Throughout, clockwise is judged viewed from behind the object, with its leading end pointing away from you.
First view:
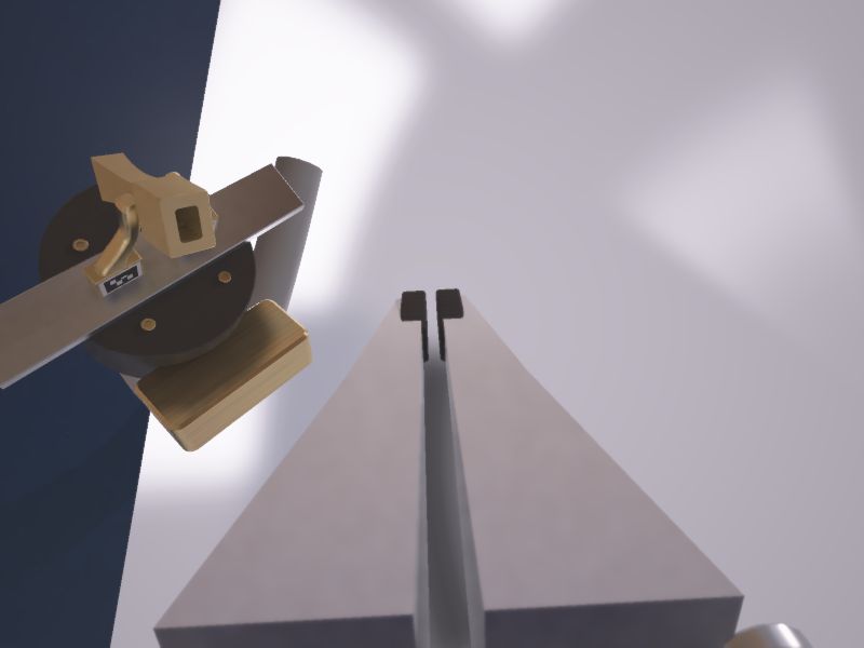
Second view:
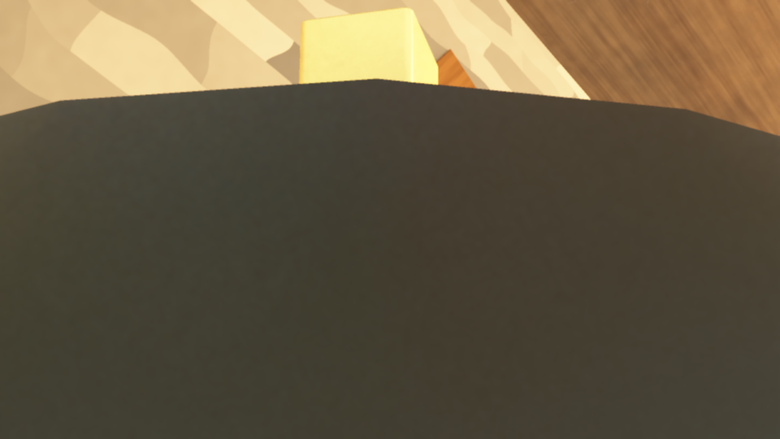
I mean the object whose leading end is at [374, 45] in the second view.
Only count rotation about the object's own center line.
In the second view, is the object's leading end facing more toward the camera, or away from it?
Away
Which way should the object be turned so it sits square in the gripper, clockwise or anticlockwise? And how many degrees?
16° clockwise
